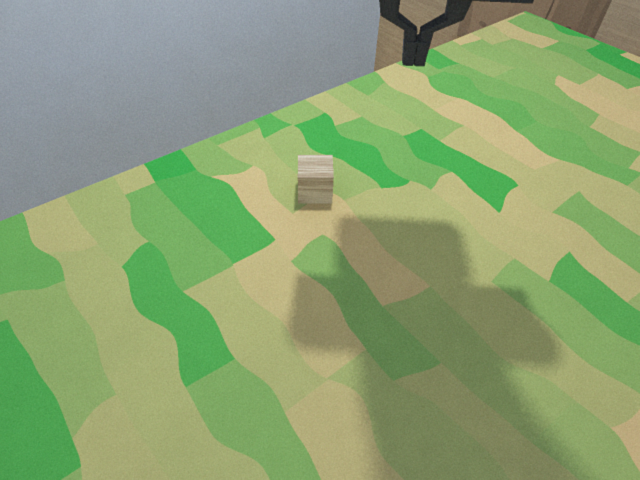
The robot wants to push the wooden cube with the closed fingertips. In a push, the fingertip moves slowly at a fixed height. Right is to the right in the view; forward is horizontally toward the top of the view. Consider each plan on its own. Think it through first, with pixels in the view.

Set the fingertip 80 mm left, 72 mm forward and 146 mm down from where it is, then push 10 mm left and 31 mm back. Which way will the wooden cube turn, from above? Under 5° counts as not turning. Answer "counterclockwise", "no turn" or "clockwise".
Center of mass: [315, 179]
Path: [306, 157] to [296, 175]
Looking along the push, its line passes 20 mm right of the center of mass.
Pushing on the right turns it counterclockwise.
Answer: counterclockwise

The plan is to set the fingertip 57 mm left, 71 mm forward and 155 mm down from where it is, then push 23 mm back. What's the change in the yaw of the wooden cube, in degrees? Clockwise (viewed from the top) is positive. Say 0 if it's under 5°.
Center of mass: [315, 179]
Path: [327, 165] to [328, 179]
Looking along the push, its line passes 14 mm left of the center of mass.
Pushing on the left turns it clockwise.
Answer: 8

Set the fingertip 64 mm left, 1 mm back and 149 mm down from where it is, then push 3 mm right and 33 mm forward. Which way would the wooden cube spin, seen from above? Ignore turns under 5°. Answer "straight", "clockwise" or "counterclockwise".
Center of mass: [315, 179]
Path: [322, 206] to [324, 184]
Looking along the push, its line passes 10 mm right of the center of mass.
Pushing on the right turns it counterclockwise.
Answer: counterclockwise

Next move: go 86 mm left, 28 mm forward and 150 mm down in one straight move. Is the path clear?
Path of the gripper's tip: [413, 61] to [300, 187]
Height above the table: 162 mm to 12 mm
After 150 mm, a finger hits the wooden cube at [310, 177].
Answer: No

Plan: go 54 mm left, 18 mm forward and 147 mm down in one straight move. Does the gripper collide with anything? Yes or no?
Path of the gripper's tip: [413, 61] to [332, 192]
Height above the table: 162 mm to 15 mm
After 137 mm, a finger hits the wooden cube at [333, 174].
Answer: Yes

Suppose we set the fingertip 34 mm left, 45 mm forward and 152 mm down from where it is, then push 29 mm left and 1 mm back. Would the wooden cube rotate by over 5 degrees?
Center of mass: [315, 179]
Path: [350, 178] to [323, 178]
Looking along the push, its line passes 10 mm right of the center of mass.
Pushing on the right turns it counterclockwise.
Answer: Yes.
